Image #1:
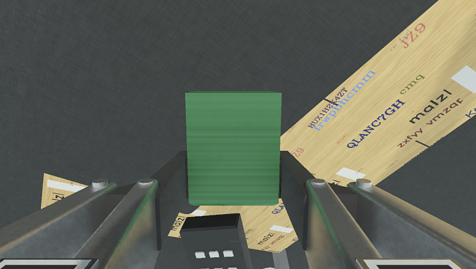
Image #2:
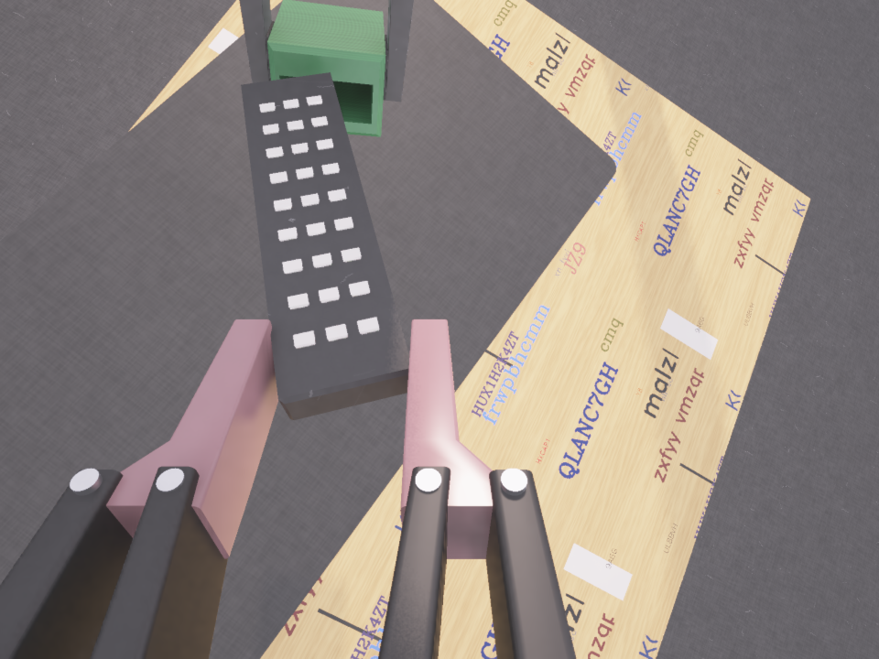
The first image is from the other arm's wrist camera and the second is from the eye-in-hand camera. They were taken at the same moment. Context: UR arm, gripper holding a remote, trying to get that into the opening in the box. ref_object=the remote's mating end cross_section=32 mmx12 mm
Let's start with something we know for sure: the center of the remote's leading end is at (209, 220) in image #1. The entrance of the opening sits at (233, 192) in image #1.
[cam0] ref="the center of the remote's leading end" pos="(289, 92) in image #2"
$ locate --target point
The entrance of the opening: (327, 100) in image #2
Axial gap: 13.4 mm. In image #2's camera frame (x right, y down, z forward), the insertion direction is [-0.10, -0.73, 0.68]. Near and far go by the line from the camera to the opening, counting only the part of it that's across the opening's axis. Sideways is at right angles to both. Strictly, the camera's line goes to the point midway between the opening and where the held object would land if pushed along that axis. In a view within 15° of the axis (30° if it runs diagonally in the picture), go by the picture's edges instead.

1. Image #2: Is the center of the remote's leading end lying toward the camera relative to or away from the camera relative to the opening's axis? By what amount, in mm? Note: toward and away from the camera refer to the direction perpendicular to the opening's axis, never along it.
Toward, 4.8 mm

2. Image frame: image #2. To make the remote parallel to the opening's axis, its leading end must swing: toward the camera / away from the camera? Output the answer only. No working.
Away

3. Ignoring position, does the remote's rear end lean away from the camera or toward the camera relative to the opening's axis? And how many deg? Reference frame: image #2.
Away, 6.5°

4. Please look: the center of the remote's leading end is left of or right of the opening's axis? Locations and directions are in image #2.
Left

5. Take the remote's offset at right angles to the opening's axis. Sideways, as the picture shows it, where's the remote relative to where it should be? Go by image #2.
Too far left

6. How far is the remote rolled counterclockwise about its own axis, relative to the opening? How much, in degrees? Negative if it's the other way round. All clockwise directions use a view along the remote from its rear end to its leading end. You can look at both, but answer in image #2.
9.0

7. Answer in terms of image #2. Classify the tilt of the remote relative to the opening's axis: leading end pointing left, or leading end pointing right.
Left
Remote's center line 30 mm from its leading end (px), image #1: (221, 263)
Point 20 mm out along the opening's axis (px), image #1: (233, 224)
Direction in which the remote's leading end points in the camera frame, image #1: [-0.20, -0.93, -0.32]
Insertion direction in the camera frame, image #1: [0.00, -0.99, -0.17]
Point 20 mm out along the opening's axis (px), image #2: (324, 123)
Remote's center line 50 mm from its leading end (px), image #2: (307, 182)
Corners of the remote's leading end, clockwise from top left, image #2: (244, 85), (327, 73), (331, 98), (252, 110)
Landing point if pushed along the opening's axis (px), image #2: (293, 77)
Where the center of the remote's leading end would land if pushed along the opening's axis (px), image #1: (209, 197)
